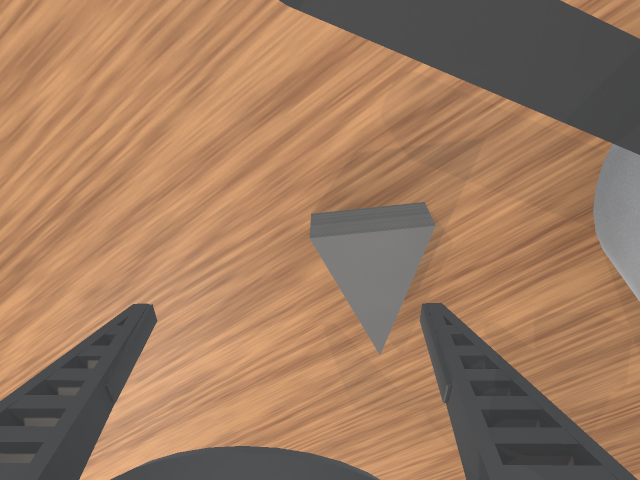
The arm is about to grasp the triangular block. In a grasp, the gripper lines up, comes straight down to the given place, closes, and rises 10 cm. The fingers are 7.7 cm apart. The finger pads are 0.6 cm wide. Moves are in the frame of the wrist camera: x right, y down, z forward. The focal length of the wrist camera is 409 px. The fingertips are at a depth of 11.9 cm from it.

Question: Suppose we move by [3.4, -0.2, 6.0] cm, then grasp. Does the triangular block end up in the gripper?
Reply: No

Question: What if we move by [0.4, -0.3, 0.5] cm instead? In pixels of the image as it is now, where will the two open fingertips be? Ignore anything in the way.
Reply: [175, 298] and [428, 298]

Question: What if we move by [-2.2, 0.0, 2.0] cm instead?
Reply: [113, 301] and [339, 301]

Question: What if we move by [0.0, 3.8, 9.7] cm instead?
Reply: [229, 352] and [375, 352]

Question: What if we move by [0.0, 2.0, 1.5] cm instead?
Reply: [173, 364] and [409, 364]

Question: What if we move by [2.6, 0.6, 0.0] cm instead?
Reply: [243, 331] and [509, 331]

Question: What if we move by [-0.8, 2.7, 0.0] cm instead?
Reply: [128, 405] and [393, 406]

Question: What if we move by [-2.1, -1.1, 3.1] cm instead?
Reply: [132, 266] and [341, 265]
